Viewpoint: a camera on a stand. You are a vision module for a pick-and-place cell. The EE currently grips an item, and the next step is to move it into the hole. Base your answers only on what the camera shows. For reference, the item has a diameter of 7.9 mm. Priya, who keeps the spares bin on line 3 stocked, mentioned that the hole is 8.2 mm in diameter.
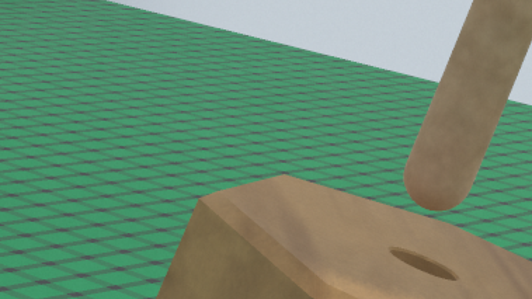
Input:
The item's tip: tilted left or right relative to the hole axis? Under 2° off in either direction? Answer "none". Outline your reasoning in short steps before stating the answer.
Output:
Tip at (425, 207)
20 mm back along its center line: (492, 45)
If it were straight, that would be at (495, 47)
The difference has a component of 4.2 px left
At about 8.85 px/mm, that's 4.2 / 8.85 = 0.5 mm
Its back end leans asin(0.5 / 20) = 1° that way, so its tip points right
Answer: none
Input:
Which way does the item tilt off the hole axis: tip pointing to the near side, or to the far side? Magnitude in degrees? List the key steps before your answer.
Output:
Tip at (425, 207)
20 mm back along its center line: (492, 45)
If it were straight, that would be at (495, 47)
The difference has a component of 0.6 px to the far side
At about 0.68 px/mm, that's 0.6 / 0.68 = 0.9 mm
Its back end leans asin(0.9 / 20) = 3° that way, so its tip points to the near side
Answer: near side, 3°
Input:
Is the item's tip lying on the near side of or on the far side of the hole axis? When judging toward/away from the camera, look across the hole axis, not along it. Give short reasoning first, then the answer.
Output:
Tip at (425, 207), hole at (423, 263)
Gap along the axis ≈ 5.4 mm
Pushed straight in, it lands at (406, 251)
Its miss has a component of 4.5 px to the far side
Scale that way ≈ 1.65 px/mm
Offset = 4.5 / 1.65 = 2.7 mm
Answer: far side
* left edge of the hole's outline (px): (390, 248)
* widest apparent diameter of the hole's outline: 73 px
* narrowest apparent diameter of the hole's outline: 14 px
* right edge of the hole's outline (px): (457, 278)
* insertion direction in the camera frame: [-0.40, 0.91, 0.09]
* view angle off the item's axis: 83°
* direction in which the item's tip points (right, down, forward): [-0.38, 0.92, 0.04]
